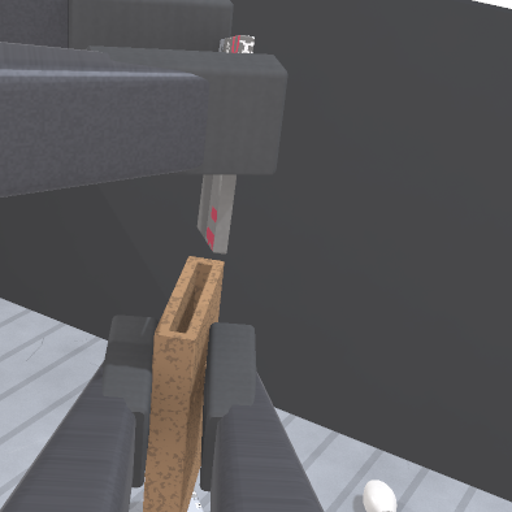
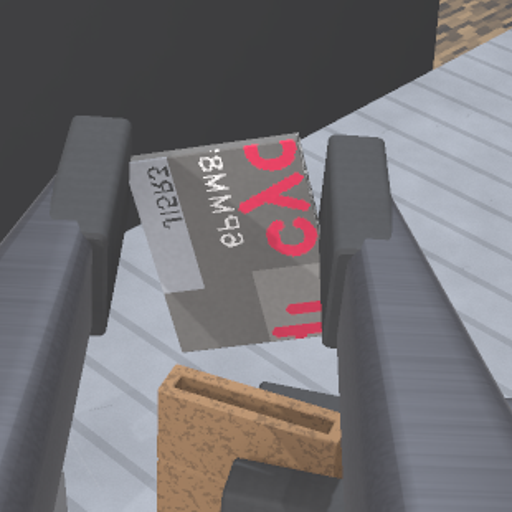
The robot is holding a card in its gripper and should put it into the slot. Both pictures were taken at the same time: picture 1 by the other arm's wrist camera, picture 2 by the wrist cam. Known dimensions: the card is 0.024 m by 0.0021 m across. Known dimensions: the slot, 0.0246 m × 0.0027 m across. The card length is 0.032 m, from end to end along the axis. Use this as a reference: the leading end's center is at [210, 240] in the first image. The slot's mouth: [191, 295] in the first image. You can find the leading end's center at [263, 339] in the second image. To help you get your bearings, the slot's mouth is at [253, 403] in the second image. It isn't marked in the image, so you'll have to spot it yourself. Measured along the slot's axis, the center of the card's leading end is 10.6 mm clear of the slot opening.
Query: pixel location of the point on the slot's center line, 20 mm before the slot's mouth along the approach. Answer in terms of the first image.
[201, 184]
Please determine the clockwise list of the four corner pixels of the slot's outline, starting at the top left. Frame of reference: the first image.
[197, 262], [212, 264], [185, 332], [168, 330]
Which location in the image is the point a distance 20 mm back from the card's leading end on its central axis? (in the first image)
[226, 116]
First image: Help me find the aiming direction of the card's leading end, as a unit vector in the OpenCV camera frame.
[-0.15, 0.97, 0.21]
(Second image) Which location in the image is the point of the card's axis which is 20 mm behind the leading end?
[231, 223]
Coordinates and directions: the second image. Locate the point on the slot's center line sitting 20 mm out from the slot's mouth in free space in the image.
[260, 298]
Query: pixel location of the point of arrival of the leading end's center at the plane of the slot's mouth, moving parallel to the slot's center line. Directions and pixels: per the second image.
[259, 393]
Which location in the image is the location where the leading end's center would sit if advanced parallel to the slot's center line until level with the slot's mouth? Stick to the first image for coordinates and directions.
[205, 297]
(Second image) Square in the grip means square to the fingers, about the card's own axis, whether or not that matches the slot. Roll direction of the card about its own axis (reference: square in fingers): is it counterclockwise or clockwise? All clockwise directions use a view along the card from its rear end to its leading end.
clockwise
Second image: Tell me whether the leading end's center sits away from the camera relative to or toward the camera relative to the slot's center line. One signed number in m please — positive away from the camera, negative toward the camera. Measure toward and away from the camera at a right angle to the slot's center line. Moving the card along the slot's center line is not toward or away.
0.002
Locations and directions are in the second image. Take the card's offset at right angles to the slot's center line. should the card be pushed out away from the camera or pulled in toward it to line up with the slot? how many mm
pulled in toward the camera, 2 mm
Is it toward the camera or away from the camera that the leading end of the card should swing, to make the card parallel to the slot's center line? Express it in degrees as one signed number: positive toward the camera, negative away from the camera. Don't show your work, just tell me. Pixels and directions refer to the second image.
-5
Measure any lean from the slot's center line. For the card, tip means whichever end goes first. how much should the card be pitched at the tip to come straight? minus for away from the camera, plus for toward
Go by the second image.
-5°
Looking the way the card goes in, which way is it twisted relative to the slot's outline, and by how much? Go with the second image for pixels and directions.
Counterclockwise, 15°
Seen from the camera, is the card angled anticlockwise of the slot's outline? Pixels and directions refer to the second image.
Yes
